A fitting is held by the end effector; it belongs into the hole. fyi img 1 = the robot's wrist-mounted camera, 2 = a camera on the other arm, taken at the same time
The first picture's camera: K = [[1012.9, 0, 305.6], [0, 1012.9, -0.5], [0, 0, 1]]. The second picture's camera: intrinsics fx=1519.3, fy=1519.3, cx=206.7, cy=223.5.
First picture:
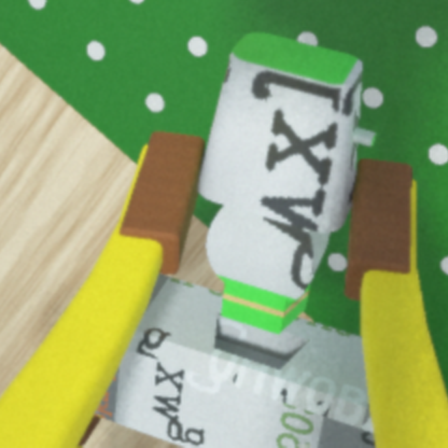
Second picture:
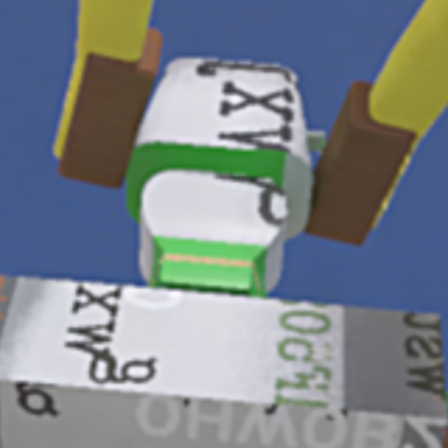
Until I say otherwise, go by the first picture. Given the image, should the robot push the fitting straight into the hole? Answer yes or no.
Yes. It's lined up and straight, so slide it straight in.
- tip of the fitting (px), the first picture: [257, 312]
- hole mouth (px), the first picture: [255, 341]
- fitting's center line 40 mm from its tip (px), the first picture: [290, 101]
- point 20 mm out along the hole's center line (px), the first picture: [270, 244]
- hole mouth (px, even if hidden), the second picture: [203, 340]
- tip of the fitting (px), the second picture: [203, 307]
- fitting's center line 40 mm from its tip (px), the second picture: [226, 124]
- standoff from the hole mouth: 5.8 mm
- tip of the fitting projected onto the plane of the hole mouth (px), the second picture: [199, 340]
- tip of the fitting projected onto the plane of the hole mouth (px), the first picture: [252, 340]
